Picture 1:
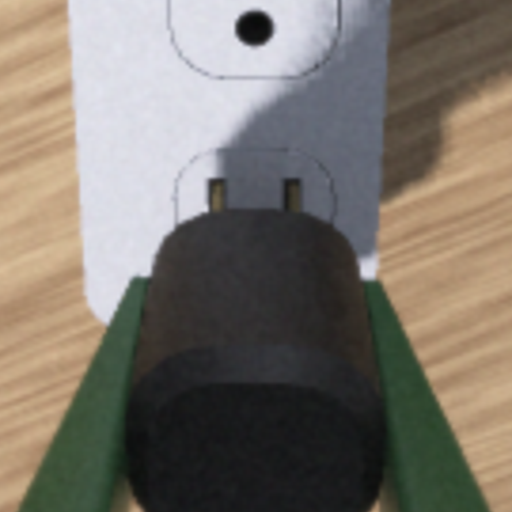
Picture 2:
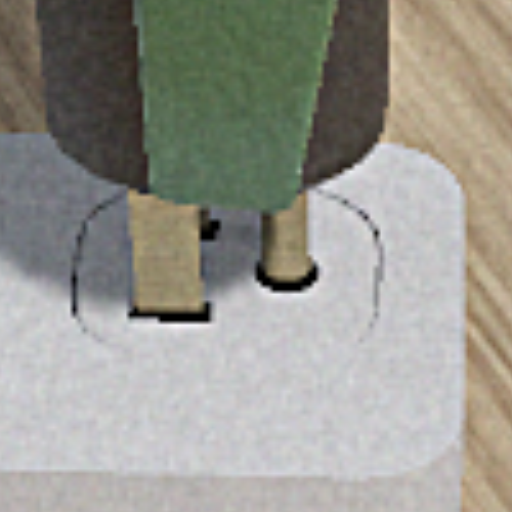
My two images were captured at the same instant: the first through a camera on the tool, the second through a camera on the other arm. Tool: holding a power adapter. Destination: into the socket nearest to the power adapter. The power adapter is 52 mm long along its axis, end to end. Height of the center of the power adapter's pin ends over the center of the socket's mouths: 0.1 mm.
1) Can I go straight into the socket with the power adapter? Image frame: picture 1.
Yes. It's lined up and straight, so push it straight in.
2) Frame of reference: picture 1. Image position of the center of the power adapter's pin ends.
[256, 225]
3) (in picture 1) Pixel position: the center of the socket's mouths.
[254, 225]
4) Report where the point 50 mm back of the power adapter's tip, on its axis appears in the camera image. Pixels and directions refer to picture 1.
[254, 454]
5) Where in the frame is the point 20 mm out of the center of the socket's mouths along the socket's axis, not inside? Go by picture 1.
[253, 298]
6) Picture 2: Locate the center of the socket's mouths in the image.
[227, 270]
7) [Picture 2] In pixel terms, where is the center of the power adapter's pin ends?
[226, 267]
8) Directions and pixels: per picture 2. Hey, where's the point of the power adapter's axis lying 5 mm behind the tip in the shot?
[224, 224]
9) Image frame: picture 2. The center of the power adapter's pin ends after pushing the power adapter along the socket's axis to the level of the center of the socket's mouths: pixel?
[226, 268]
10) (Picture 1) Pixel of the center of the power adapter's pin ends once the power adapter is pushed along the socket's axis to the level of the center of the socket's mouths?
[256, 224]
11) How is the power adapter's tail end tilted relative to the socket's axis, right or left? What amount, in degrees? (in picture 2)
0.0°
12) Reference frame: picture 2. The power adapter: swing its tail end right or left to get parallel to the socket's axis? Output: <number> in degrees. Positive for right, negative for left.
0.0
